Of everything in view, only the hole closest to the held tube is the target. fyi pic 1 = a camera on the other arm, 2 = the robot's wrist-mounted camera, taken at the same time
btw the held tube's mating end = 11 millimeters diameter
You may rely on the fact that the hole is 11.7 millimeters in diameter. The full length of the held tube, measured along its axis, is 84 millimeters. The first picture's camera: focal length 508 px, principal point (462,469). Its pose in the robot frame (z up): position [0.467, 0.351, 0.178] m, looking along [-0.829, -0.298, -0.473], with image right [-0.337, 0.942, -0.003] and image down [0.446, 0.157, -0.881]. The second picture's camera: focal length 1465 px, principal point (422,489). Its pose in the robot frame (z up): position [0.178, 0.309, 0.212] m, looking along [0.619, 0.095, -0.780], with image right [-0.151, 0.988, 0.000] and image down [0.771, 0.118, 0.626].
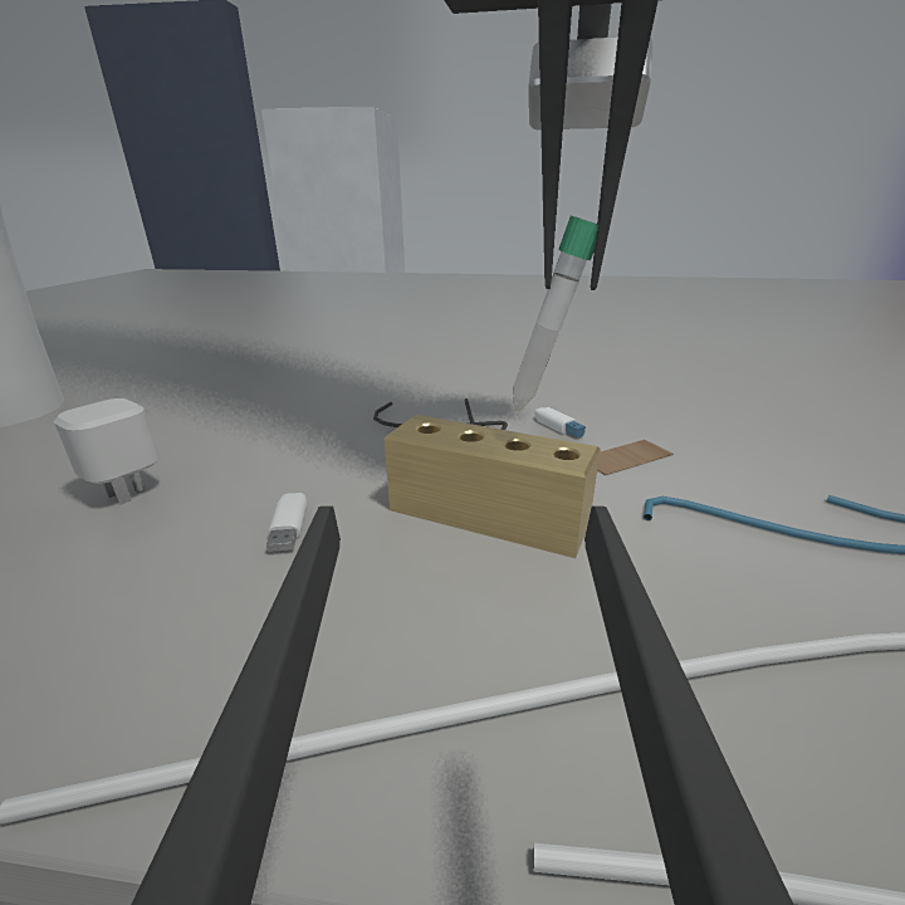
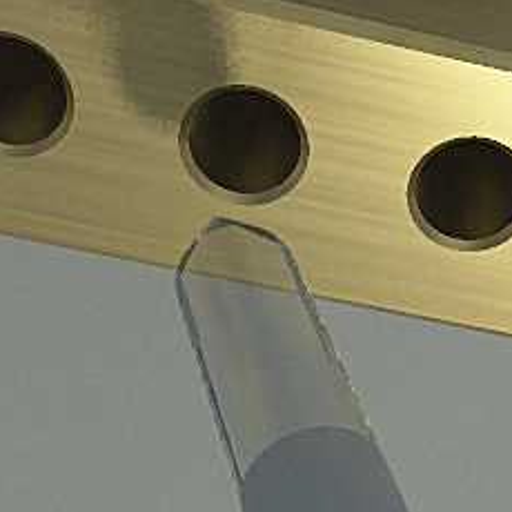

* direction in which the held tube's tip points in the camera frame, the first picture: [-0.27, 0.83, 0.49]
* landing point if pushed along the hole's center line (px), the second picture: (235,146)
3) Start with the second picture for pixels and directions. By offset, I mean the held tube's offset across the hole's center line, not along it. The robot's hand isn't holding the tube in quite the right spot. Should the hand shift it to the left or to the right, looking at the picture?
It should shift it to the right.
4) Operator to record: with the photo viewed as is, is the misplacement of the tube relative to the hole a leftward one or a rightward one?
Leftward
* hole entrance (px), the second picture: (243,146)
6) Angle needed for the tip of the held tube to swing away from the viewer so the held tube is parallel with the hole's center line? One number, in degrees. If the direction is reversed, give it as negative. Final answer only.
-5
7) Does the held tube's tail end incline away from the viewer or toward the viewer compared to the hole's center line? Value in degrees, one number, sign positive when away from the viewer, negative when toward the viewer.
-5
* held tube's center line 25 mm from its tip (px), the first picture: (535,361)
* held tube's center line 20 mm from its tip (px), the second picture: (258,338)
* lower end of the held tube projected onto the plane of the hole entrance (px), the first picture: (515,444)
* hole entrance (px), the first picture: (516,444)
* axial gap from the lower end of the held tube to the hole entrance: 17.7 mm
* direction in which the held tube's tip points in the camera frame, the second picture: [-0.28, -0.59, 0.76]
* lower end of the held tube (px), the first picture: (517,410)
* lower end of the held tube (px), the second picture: (217,229)
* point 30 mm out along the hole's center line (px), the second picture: (211,298)
